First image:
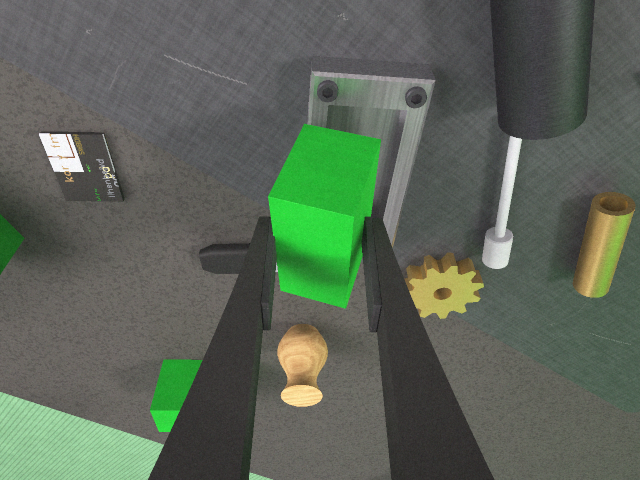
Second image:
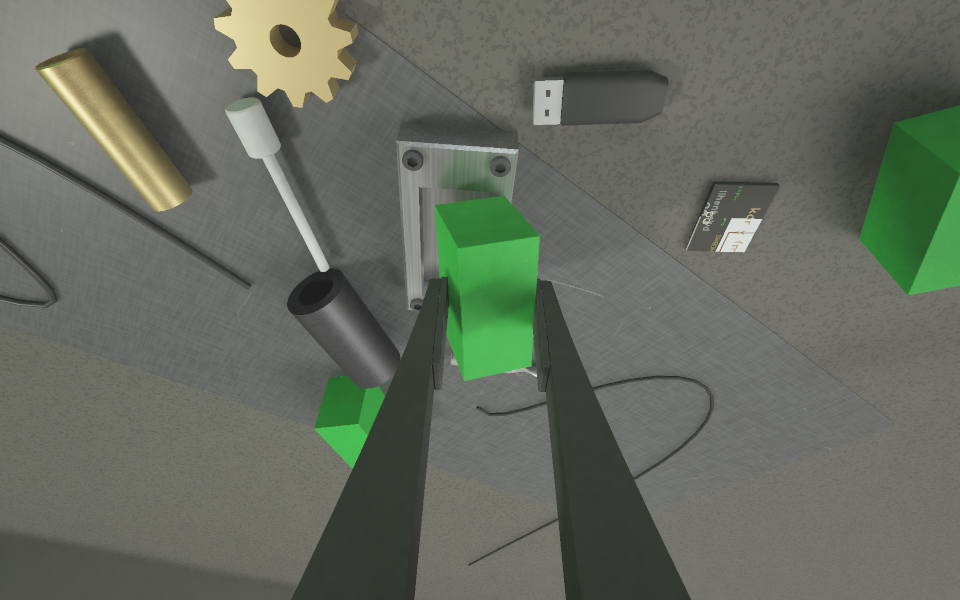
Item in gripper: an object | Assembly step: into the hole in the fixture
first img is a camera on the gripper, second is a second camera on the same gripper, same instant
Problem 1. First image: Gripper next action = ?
Swing the object's rear end 19° right and 9° towards the camera, pivoting on its leading end. Twist it 3° clockwise, as seen from its rear end. Shift the object 7 mm right and 1 mm away from the camera. Then guide it straight in.
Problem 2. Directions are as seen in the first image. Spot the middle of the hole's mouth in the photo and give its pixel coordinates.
(357, 174)
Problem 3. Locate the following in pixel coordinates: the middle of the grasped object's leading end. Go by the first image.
(339, 187)
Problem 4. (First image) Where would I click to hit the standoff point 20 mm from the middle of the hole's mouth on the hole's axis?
(360, 208)
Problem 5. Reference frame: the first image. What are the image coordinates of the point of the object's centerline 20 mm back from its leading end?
(323, 230)
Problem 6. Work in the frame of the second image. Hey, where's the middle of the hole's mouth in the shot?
(454, 249)
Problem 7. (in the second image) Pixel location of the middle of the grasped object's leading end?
(471, 265)
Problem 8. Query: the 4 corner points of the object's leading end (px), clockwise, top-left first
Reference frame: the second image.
(434, 204), (504, 195), (502, 315), (443, 326)
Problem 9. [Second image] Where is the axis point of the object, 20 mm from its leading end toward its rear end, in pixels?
(487, 293)
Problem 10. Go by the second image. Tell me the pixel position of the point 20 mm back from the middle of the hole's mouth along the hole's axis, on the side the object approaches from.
(451, 285)
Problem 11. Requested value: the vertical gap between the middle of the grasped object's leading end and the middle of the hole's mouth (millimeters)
9
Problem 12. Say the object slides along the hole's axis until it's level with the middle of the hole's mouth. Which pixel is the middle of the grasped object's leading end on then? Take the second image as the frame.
(472, 250)
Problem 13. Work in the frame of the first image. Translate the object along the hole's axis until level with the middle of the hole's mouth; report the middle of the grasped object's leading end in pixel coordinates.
(338, 173)
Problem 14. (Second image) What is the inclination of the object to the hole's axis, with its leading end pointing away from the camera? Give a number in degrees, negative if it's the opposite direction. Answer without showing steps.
13
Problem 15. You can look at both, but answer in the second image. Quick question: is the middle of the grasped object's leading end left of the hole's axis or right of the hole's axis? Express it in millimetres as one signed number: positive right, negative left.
7
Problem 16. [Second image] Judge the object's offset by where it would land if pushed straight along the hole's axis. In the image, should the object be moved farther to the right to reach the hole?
No
